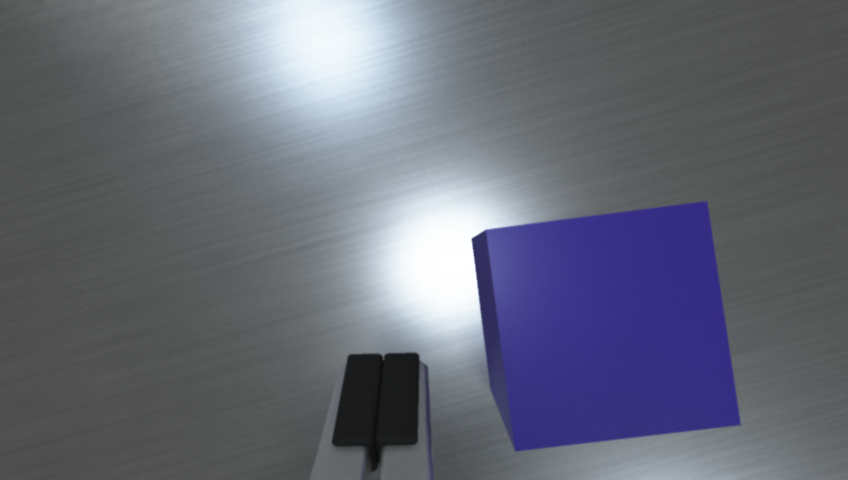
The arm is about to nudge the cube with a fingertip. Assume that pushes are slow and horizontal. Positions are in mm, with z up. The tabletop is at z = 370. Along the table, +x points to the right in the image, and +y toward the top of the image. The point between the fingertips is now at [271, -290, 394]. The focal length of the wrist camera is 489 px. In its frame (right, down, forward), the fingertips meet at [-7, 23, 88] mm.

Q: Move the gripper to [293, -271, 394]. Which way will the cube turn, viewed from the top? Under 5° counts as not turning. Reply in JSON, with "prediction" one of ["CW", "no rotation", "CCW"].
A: {"prediction": "CW"}
